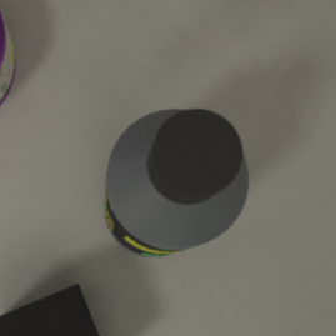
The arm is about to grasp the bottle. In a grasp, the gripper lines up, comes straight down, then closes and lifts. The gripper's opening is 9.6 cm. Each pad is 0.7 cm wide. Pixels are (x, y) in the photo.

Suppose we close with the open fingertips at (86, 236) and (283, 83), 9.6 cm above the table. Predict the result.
It's held firmly, and lifts cleanly.
